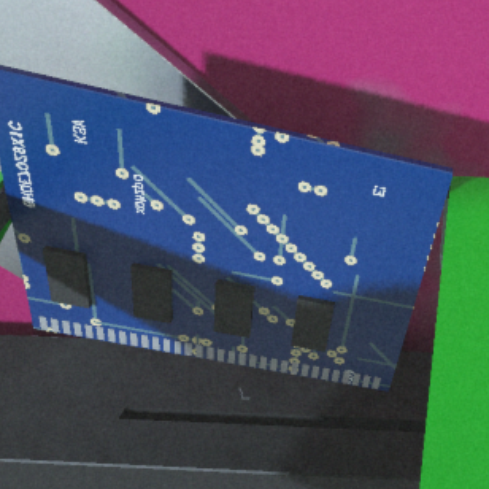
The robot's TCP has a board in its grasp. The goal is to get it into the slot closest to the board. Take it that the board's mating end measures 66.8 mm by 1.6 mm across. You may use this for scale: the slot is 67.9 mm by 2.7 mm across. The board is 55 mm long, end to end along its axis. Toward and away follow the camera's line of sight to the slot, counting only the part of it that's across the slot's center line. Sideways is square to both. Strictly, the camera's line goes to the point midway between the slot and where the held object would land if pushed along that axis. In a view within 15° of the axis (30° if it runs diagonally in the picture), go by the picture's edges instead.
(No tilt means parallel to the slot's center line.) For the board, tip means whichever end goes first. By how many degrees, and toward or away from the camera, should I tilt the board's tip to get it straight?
8 degrees, toward the camera.
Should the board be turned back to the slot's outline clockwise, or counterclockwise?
clockwise
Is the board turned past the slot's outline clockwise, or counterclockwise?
counterclockwise
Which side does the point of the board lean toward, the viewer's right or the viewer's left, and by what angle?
The viewer's left, 12°
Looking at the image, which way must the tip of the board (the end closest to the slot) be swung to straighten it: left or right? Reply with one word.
right
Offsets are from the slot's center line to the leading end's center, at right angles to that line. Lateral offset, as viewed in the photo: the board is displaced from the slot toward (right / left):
Left
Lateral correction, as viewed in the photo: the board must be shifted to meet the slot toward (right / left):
Right
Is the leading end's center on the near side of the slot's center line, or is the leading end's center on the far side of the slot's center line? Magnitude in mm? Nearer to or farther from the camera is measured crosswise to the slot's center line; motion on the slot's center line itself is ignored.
4.5 mm to the far side
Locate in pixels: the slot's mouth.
[279, 419]
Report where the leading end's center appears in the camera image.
[219, 358]
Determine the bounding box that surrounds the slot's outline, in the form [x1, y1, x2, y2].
[119, 407, 439, 433]
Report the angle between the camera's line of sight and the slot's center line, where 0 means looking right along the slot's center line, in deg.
37
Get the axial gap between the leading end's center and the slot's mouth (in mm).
19.6
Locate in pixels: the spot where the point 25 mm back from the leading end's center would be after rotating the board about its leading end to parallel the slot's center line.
[185, 262]
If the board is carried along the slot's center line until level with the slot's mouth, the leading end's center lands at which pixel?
[240, 418]
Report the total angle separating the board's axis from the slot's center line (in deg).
15
